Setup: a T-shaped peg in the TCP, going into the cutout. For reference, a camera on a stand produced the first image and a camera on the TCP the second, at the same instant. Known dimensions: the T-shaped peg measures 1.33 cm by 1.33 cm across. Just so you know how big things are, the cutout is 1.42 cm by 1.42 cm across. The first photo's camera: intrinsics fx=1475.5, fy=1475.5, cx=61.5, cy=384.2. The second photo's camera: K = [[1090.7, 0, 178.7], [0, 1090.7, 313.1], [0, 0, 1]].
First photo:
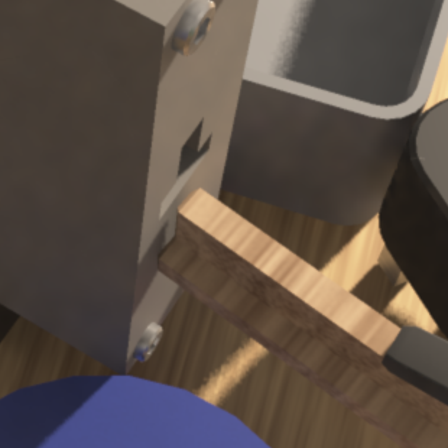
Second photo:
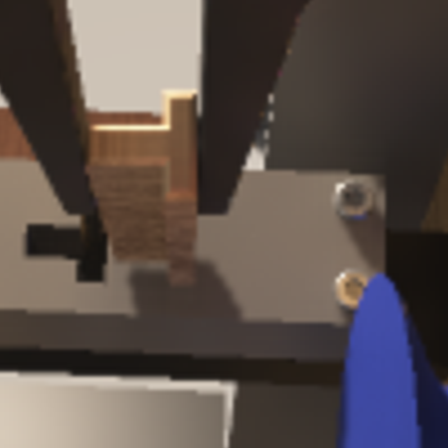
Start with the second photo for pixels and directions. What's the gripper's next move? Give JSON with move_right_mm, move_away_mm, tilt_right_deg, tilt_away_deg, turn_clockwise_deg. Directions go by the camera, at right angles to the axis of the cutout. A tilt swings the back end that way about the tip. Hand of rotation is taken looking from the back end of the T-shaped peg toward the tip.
{"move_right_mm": -14.7, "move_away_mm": 4.1, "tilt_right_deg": 2, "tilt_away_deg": 6, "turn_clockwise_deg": 3}
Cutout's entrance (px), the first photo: (188, 159)
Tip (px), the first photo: (182, 217)
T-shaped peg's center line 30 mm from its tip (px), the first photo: (344, 332)
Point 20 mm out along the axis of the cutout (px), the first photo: (311, 226)
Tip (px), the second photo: (154, 247)
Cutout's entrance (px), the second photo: (66, 242)
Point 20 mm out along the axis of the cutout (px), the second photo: (53, 199)
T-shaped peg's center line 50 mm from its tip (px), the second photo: (143, 161)
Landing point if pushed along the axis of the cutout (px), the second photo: (154, 249)
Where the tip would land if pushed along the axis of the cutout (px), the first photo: (177, 215)
